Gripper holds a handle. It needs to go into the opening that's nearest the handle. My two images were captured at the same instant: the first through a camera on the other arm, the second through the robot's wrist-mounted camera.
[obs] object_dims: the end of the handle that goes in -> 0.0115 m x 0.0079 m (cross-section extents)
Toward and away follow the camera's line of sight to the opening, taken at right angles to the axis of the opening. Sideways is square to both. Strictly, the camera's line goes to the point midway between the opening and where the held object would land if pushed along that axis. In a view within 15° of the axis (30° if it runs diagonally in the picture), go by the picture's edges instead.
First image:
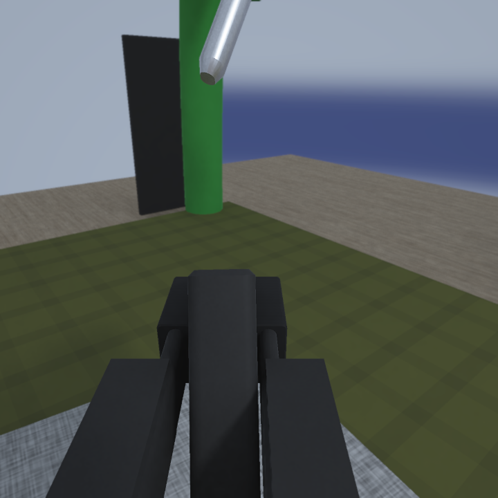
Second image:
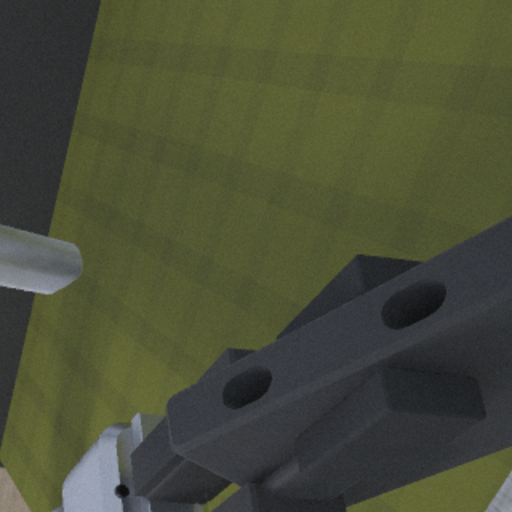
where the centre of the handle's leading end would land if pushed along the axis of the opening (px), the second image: (235, 376)
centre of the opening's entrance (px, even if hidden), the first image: (225, 271)
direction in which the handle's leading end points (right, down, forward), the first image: [-0.32, 0.94, -0.10]

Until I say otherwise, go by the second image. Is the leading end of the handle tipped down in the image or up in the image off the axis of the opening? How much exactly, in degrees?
up, 11 degrees
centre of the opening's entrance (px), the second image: (246, 387)

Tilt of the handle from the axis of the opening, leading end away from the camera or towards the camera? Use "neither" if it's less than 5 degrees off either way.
away

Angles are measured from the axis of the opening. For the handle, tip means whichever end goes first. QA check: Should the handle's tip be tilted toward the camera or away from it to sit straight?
The tip should be tilted 17° toward the camera.
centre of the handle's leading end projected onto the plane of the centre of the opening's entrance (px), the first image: (210, 271)
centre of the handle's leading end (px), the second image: (69, 271)
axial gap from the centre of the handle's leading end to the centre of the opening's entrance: 5.91 cm
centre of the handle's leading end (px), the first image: (207, 78)
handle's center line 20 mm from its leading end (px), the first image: (228, 21)

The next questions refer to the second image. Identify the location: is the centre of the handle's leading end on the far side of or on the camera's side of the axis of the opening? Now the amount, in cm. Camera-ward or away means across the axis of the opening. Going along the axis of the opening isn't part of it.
far side, 0.46 cm

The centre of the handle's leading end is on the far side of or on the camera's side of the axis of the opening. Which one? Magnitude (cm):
far side, 0.46 cm

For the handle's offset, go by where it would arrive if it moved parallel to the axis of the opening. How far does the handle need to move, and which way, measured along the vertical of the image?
0.9 mm toward the bottom

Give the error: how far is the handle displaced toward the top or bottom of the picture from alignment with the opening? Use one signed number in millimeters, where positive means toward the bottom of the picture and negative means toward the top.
-0.9 mm
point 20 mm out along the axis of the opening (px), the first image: (223, 205)
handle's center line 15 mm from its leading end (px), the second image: (23, 260)
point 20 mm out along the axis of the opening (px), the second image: (195, 355)
